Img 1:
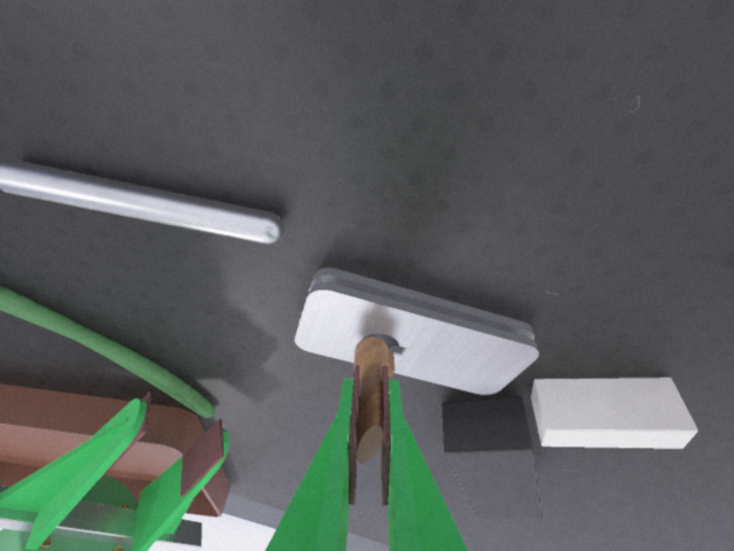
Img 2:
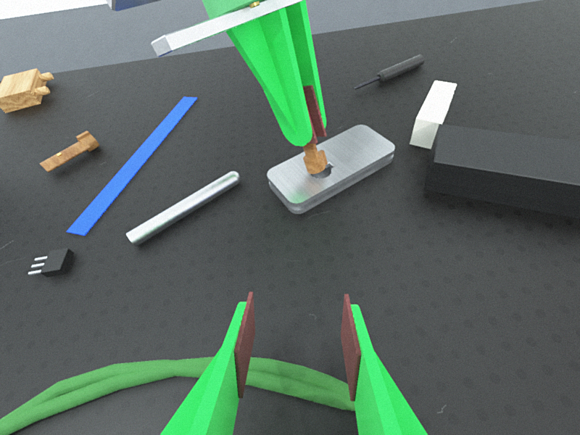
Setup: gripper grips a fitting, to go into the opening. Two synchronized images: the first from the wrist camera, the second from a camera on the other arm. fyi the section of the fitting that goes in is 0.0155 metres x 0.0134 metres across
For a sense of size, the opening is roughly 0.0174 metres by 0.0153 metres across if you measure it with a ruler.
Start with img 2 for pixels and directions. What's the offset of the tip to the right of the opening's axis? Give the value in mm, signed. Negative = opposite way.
-3
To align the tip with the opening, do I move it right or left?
right
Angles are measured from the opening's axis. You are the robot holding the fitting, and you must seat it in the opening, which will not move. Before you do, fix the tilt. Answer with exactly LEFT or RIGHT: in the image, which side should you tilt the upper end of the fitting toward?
RIGHT
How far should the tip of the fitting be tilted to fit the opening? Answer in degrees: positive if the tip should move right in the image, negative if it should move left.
-13°
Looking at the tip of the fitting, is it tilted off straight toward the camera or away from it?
Toward
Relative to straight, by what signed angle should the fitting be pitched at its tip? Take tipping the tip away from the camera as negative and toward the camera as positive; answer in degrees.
-16°
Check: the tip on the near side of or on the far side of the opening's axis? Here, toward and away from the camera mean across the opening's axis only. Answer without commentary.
near side
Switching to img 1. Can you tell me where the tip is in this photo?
[371, 350]
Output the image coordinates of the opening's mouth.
[380, 345]
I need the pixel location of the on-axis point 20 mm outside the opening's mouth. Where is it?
[376, 391]
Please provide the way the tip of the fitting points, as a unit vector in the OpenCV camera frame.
[0.02, -0.40, 0.92]
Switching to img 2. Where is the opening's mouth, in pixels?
[320, 170]
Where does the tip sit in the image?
[316, 169]
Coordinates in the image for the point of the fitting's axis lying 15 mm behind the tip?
[310, 149]
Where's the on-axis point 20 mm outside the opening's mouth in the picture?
[319, 148]
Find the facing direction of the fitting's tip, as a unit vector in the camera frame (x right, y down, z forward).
[0.31, 0.78, 0.54]
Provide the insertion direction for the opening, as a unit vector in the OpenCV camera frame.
[0.09, 0.62, 0.78]
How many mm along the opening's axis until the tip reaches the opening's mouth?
3 mm
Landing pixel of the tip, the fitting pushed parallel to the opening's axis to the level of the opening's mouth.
[316, 172]
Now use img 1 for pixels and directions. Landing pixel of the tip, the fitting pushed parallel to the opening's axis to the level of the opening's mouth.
[372, 343]
